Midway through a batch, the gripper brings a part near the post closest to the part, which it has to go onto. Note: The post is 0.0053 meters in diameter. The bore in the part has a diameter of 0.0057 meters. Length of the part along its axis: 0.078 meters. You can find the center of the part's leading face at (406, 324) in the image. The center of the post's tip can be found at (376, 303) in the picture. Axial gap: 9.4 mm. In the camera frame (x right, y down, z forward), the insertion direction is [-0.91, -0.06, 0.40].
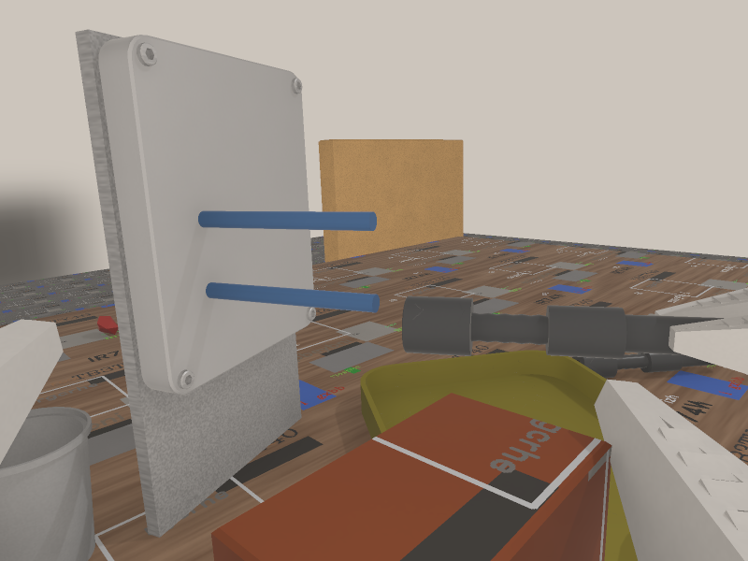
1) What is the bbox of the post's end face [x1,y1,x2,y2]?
[372, 294, 379, 312]
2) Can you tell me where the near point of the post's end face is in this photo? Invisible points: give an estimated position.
(372, 303)
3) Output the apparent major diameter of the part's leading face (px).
56 px
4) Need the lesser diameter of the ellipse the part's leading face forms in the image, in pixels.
10 px
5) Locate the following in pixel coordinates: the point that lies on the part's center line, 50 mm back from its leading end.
(598, 332)
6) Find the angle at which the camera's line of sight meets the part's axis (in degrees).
80°
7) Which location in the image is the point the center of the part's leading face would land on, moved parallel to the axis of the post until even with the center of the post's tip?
(376, 321)
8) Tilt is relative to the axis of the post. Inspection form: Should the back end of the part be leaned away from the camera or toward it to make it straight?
The back end should be leaned 10° toward the camera.
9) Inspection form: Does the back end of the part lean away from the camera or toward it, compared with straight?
The back end leans 10° away from the camera.
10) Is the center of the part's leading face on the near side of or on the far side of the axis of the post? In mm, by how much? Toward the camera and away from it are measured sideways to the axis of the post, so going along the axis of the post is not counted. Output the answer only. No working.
far side, 1.3 mm
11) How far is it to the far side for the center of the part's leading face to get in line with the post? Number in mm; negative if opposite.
-1.3
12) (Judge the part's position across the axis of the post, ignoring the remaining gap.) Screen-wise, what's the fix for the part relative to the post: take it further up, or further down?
Take it further up on the screen.
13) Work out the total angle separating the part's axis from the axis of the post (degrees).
10°
